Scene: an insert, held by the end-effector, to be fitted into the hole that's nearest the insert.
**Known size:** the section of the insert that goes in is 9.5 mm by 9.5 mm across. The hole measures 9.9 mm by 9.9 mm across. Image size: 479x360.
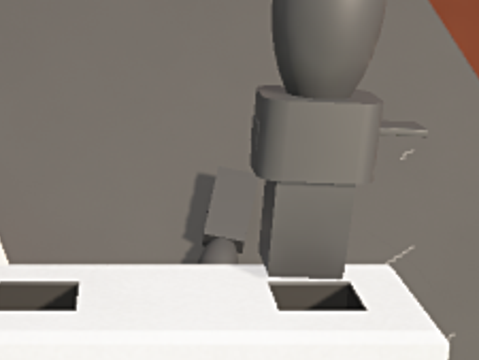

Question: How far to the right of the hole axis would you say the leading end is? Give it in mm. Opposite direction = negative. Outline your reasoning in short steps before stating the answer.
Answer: Leading end at (299, 267), hole at (315, 295)
Gap along the axis ≈ 0.3 mm
Pushed straight in, it lands at (299, 269)
Its miss has a component of 18.4 px left
Scale that way ≈ 8.21 px/mm
Offset = 18.4 / 8.21 = 2.2 mm
So: -2.2
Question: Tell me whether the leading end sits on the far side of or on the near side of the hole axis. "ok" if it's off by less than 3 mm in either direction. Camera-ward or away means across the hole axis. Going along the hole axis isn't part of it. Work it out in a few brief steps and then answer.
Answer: Leading end at (299, 267), hole at (315, 295)
Gap along the axis ≈ 0.3 mm
Pushed straight in, it lands at (299, 269)
Its miss has a component of 25.1 px to the far side
Scale that way ≈ 2.61 px/mm
Offset = 25.1 / 2.61 = 9.6 mm
So: far side
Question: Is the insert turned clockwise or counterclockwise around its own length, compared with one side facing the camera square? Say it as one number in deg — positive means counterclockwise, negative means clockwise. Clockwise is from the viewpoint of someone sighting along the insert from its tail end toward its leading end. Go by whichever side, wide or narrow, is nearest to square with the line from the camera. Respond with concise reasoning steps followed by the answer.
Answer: Across its leading end, its midline runs from (264, 265) to (334, 268)
Square to the camera, that would run from (264, 263) to (334, 270)
So it's rolled about 11° counterclockwise
So: 11
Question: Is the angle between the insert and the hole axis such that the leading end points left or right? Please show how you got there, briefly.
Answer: Leading end at (299, 267)
30 mm back along its center line: (326, 21)
If it were straight, that would be at (316, 21)
The difference has a component of 10.2 px right
At about 8.71 px/mm, that's 10.2 / 8.71 = 1.2 mm
Its tail end leans asin(1.2 / 30) = 2° that way, so its leading end points left
So: left
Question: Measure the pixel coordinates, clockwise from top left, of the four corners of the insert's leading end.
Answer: (259, 255), (327, 257), (341, 279), (268, 277)
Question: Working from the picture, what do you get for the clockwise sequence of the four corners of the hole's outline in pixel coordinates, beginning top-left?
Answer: (268, 282), (348, 282), (366, 310), (280, 310)
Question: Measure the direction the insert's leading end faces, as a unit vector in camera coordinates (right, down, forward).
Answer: [-0.04, 0.92, 0.39]
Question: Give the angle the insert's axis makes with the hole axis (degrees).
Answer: 2°
